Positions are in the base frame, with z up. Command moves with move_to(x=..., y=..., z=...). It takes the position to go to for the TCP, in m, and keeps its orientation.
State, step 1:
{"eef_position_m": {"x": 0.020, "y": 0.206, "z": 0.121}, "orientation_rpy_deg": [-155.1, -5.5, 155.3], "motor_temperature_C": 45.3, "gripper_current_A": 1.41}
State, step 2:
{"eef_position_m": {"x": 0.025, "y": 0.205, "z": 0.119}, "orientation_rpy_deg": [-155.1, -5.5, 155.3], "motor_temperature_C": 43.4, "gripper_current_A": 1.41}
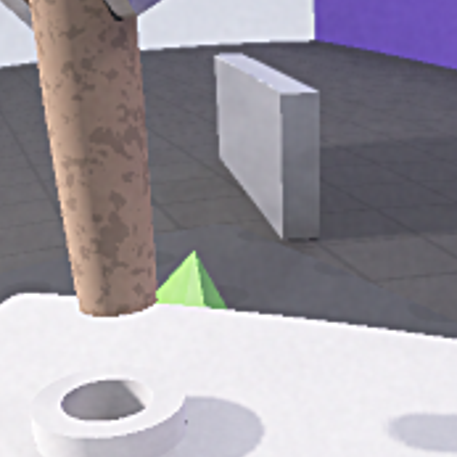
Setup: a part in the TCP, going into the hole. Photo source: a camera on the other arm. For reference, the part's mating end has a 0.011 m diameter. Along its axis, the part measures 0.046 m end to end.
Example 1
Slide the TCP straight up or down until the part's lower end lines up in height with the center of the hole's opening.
move_to(x=0.025, y=0.205, z=0.107)

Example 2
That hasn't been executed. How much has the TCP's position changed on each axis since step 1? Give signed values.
{"x": 0.005, "y": -0.001, "z": -0.002}

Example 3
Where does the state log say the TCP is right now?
{"x": 0.025, "y": 0.205, "z": 0.119}
